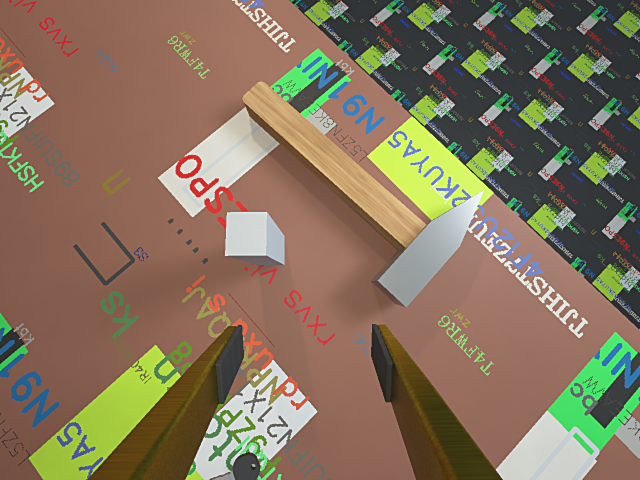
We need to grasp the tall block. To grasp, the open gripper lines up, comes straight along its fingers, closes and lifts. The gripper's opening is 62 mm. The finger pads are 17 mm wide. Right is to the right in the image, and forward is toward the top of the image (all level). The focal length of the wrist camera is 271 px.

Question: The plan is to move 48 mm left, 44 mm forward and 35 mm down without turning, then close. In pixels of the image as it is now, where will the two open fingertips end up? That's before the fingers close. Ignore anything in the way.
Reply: (185, 257) and (283, 256)

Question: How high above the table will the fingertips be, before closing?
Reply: 58 mm

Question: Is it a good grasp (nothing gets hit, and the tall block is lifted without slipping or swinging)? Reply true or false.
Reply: true
